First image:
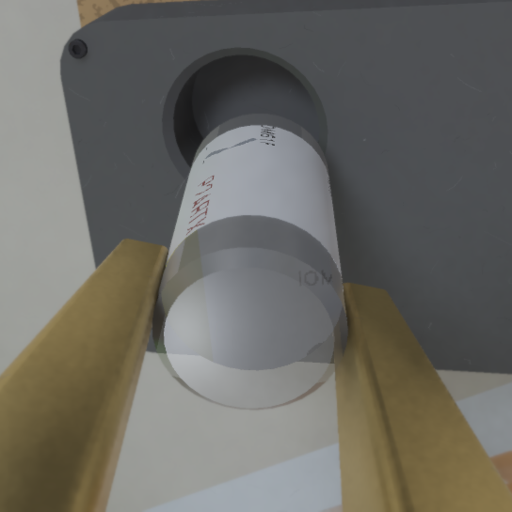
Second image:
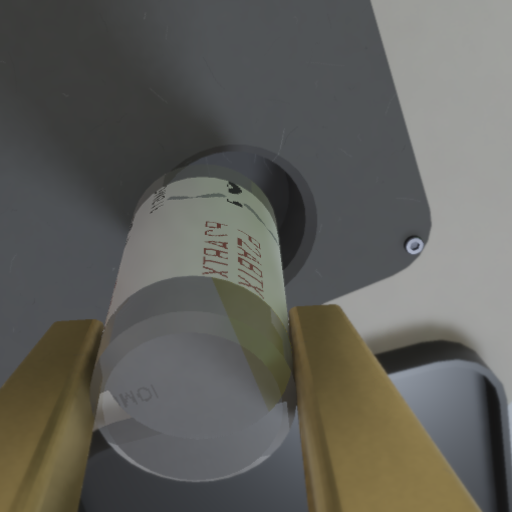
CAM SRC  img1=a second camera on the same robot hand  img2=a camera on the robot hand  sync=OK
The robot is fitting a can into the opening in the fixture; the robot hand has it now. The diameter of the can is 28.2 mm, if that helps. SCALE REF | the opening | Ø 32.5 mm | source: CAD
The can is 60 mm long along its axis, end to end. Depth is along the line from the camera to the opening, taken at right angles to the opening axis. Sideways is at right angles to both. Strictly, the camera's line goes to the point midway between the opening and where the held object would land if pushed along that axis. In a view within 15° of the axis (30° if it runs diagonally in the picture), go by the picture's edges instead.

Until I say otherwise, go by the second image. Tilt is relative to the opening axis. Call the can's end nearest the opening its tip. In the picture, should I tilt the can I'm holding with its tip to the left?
Yes
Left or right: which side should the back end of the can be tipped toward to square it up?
Right
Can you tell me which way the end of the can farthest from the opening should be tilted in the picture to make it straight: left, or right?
Right
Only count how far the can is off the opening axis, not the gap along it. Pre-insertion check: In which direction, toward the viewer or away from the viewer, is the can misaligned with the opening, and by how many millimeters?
Toward the viewer, 6.3 mm
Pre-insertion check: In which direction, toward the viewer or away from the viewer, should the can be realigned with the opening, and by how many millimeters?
Away from the viewer, 6.3 mm
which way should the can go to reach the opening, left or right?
right
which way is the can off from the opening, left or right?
left
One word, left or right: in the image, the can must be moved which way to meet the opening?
right
